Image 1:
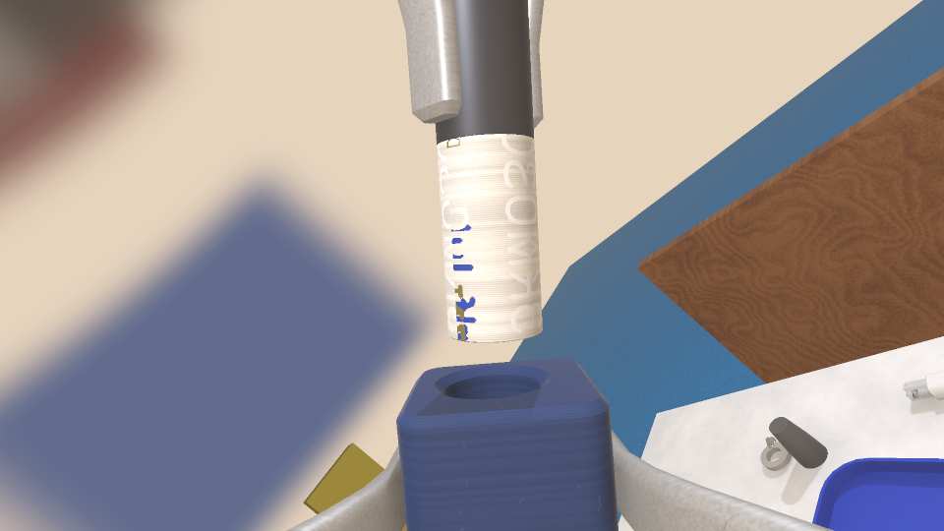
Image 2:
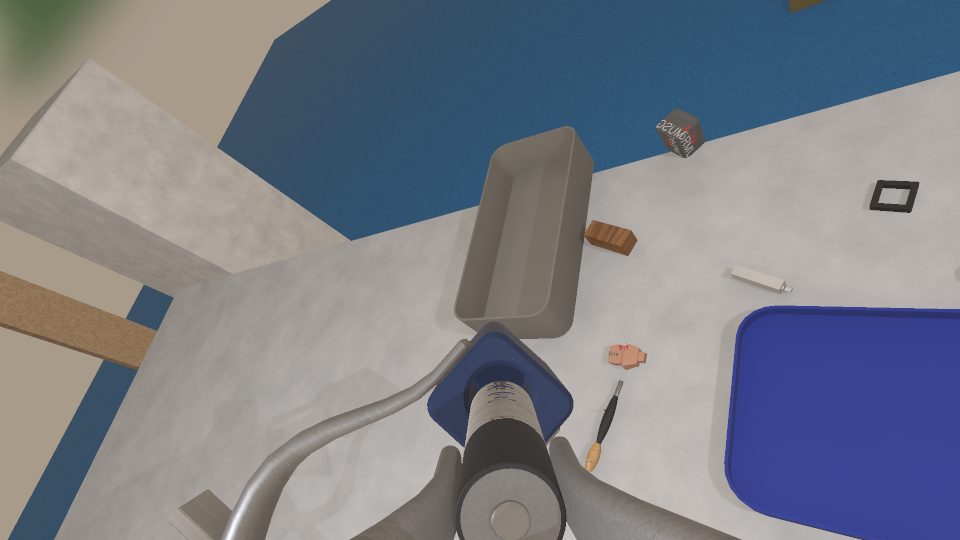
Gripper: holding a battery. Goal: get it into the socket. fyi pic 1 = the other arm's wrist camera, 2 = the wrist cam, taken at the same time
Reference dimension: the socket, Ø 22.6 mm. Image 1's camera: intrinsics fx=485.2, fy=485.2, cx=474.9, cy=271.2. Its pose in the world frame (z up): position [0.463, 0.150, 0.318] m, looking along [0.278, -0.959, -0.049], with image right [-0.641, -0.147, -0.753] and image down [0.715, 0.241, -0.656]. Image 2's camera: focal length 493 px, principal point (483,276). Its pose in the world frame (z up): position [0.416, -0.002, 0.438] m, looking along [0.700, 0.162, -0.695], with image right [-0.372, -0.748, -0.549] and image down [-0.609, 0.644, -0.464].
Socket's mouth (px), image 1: (491,380)
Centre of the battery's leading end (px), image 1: (495,332)
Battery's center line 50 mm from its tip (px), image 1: (483,102)
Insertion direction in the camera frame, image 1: [0.09, 0.99, 0.06]
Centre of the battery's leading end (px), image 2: (502,412)
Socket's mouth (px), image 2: (500,397)
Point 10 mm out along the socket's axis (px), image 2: (501,404)
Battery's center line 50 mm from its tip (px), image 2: (507,474)
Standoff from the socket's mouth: 11.2 mm
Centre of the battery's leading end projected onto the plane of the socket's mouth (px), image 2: (501,404)
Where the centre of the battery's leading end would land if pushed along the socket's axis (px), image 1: (499,381)

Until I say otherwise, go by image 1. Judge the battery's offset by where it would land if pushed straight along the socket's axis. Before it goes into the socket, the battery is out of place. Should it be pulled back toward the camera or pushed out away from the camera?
Pushed out

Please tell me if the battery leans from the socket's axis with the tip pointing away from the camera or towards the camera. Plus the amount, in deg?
Away, 2°

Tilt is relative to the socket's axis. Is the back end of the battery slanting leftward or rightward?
It slants rightward.

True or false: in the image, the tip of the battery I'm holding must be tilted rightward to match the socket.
True

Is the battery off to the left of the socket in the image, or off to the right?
It's off to the right.

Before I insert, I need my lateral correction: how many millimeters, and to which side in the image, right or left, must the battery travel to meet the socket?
1.7 mm, left
